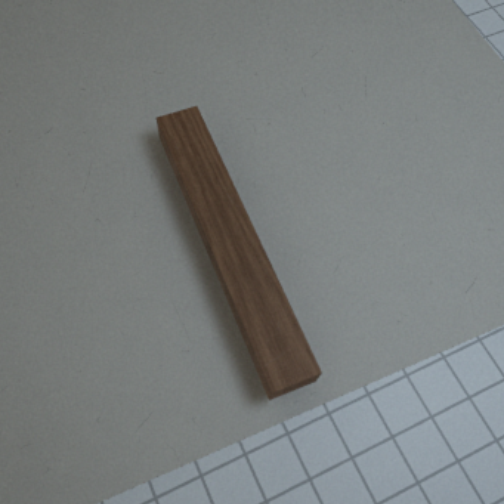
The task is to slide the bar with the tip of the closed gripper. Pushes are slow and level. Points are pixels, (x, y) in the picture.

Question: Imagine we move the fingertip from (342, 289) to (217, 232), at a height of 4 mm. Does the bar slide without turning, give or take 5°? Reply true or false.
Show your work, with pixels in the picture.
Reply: In the picture, it goes mostly left.
The center of mass is at (229, 239).
The push's line passes through the center of mass.
Pushing left, through the center of mass, slides it with almost no turn.
Answer: true
